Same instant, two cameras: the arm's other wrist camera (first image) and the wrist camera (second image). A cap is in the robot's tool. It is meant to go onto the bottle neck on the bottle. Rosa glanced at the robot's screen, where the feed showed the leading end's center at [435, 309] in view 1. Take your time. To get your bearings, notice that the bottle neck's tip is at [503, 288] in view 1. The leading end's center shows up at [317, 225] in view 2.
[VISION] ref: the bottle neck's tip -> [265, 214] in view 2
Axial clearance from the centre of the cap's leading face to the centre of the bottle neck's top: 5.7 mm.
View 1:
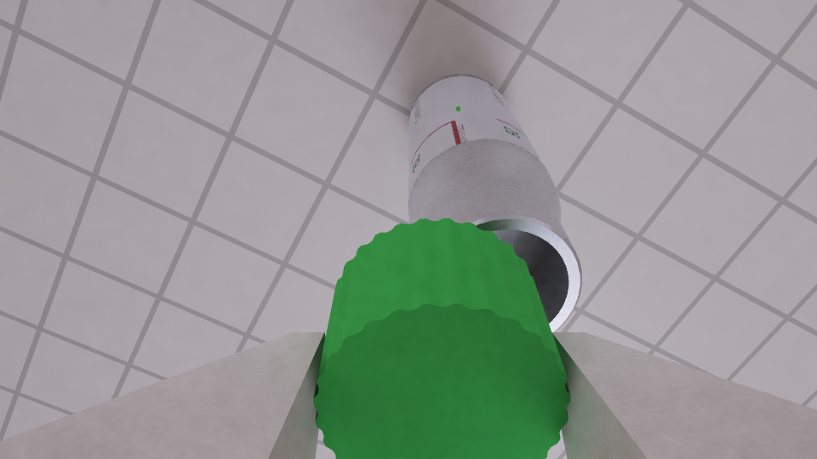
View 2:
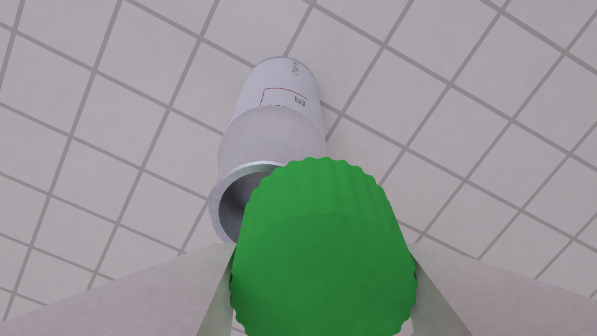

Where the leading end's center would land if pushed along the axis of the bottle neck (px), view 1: [433, 291]
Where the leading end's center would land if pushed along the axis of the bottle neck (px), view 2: [316, 212]
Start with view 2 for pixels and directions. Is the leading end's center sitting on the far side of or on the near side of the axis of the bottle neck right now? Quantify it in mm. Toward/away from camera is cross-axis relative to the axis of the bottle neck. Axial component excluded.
1 mm to the near side
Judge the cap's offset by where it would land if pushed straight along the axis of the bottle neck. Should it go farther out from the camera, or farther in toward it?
Farther out from the camera, 1 mm.
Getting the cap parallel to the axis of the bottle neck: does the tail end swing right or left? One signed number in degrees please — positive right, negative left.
0
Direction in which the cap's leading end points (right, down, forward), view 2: [0.00, -0.40, 0.92]
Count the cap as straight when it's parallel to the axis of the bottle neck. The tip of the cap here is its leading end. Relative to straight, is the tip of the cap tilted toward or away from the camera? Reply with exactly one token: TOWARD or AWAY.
AWAY
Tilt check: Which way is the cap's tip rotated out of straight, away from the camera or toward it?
The tip is rotated 2° away from the camera.
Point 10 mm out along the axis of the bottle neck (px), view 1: [512, 321]
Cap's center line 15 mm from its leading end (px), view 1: [439, 371]
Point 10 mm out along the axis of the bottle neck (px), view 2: [262, 238]
